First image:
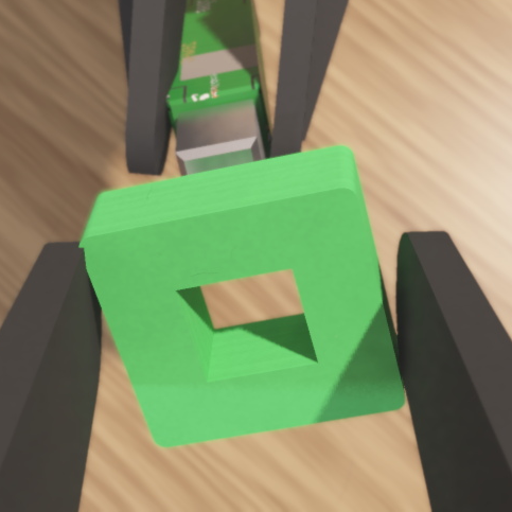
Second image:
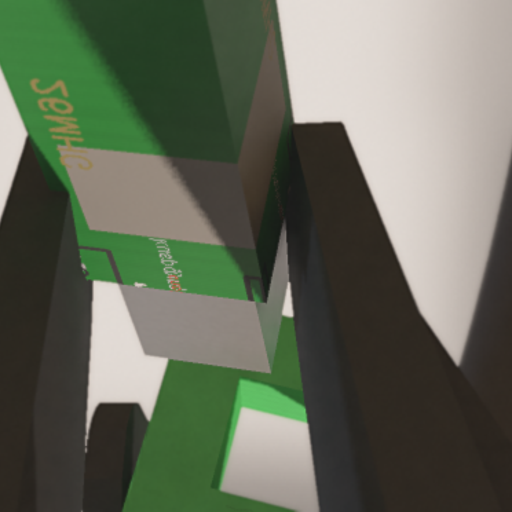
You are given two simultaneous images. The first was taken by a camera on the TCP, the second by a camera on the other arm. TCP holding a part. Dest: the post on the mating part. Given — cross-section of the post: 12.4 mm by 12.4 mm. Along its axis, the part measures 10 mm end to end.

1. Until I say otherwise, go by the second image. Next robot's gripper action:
Tilt the part's rear end 4.2 deg to the right and 4.5 deg nearer to the camera, pivoting on its leading end. Roll it 3.2 deg clockwise, as seen from its rear end. Move the part 2.8 mm to the left and 2.3 mm further from the camera. Then slide it straight on.
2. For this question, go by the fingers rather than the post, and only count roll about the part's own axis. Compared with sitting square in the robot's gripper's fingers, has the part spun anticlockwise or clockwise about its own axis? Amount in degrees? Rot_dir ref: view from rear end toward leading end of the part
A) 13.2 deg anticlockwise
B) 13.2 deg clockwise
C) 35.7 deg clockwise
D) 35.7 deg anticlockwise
A
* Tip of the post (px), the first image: [224, 184]
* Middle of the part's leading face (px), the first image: [252, 276]
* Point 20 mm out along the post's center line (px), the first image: [225, 251]
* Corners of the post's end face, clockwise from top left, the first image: [183, 161], [250, 148], [263, 207], [198, 219]
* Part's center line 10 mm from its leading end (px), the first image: [248, 326]
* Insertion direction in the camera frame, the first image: [-0.05, -0.39, 0.92]
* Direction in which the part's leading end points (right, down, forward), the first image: [0.03, -0.45, 0.89]
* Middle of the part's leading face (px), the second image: [282, 444]
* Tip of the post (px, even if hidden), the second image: [221, 311]
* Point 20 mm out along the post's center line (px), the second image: [244, 398]
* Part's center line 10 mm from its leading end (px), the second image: [282, 473]
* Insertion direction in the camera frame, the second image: [-0.14, -0.65, -0.75]
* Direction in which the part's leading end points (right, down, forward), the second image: [-0.05, -0.60, -0.80]
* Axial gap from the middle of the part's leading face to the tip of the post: 28.9 mm
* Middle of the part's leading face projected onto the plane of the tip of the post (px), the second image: [254, 325]
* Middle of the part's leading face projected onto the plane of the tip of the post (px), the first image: [246, 174]
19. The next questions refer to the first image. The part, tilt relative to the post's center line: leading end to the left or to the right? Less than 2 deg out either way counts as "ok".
Right
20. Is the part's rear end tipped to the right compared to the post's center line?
No
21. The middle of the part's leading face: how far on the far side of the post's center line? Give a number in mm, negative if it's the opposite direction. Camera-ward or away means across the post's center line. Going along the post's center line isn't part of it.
-1.5
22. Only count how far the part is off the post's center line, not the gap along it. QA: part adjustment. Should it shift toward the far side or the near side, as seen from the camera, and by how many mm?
Far side, 1.5 mm
